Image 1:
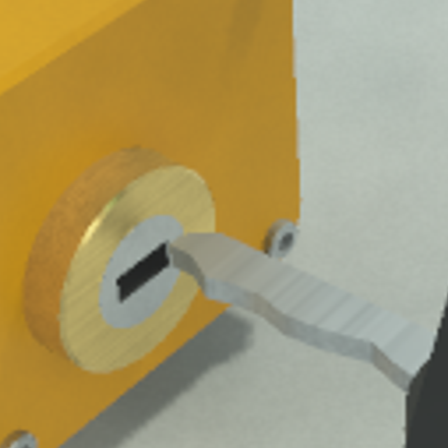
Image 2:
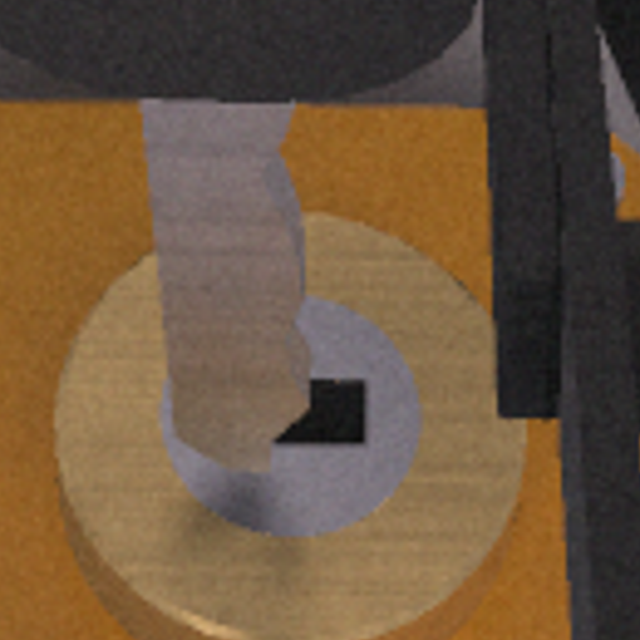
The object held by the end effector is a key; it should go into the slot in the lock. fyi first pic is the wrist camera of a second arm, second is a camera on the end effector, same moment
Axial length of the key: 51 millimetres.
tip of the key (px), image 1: (176, 249)
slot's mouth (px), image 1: (142, 271)
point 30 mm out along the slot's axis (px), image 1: (374, 397)
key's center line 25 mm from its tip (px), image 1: (378, 345)
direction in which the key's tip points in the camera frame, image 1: [-0.84, -0.36, 0.40]
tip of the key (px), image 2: (250, 443)
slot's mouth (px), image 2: (290, 412)
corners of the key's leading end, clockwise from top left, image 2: (230, 416), (273, 417), (271, 472), (228, 470)
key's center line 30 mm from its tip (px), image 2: (227, 79)
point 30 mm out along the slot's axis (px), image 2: (306, 52)
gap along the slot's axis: 3 mm
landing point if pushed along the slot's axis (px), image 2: (250, 476)
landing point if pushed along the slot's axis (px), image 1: (153, 237)
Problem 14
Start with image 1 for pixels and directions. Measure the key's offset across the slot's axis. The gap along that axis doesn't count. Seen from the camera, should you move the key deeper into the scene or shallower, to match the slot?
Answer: Deeper
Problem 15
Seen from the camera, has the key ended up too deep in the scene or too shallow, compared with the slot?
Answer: Too shallow
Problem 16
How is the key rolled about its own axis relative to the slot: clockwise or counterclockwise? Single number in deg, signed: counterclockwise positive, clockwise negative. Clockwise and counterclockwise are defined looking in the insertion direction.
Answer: -2
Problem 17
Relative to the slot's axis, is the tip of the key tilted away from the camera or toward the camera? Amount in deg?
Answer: toward, 1°
